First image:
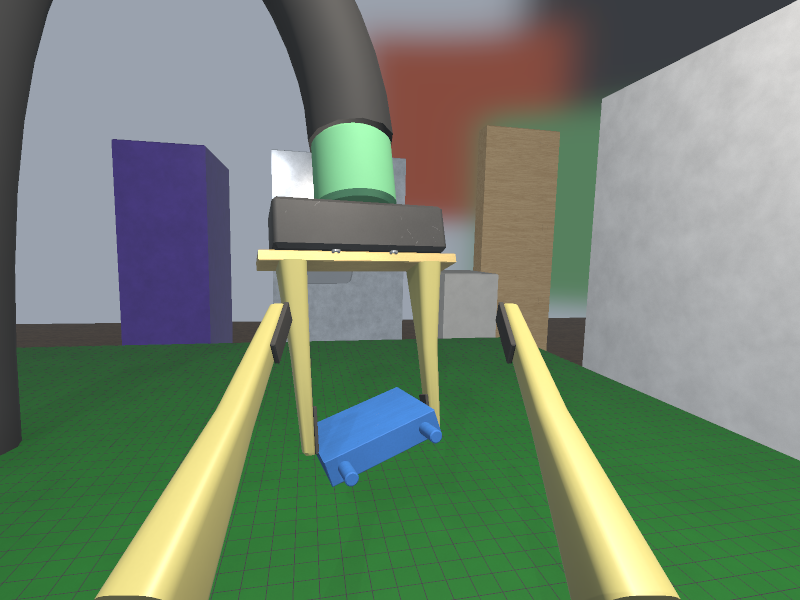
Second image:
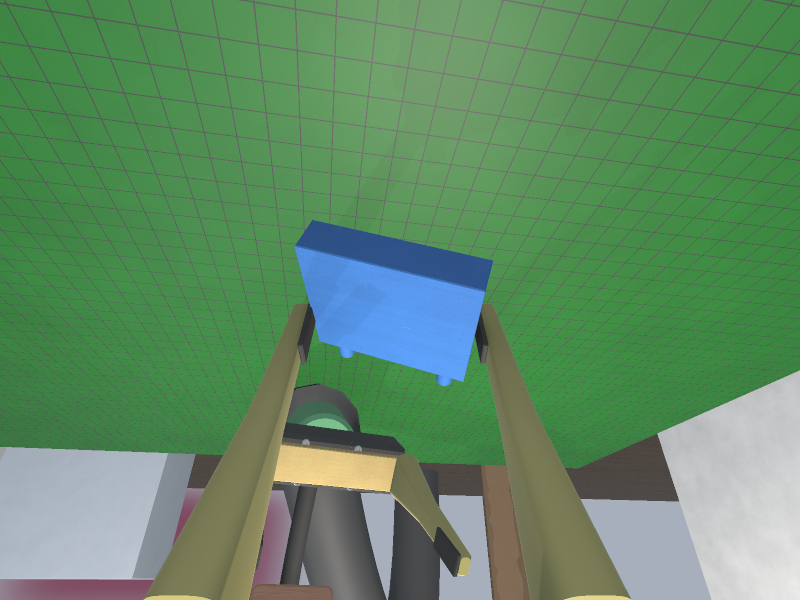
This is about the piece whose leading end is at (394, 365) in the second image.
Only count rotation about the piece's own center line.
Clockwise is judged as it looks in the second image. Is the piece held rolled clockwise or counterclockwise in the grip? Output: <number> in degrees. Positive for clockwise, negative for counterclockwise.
18

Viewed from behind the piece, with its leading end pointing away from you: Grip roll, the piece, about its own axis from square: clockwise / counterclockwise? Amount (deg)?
clockwise, 18°
